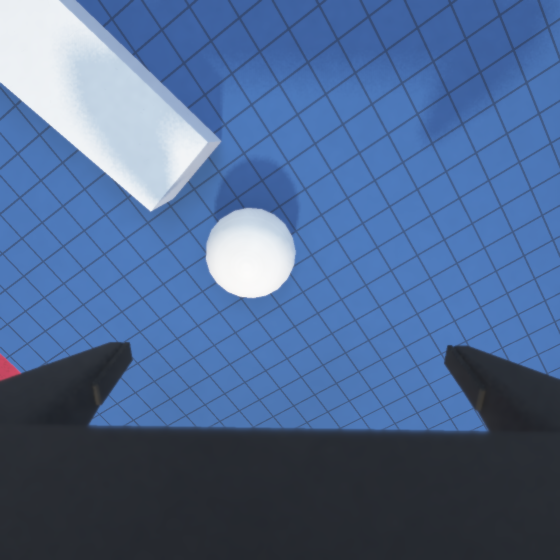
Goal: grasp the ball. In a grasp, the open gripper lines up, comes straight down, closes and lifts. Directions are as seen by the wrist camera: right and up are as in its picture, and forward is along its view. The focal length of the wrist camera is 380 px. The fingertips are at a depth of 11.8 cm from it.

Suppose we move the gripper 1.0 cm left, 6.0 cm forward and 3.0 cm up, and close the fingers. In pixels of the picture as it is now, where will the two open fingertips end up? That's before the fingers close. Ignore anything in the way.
(159, 262) and (366, 263)

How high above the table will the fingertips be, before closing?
1.6 cm

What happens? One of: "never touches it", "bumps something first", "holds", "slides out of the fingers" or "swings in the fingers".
holds
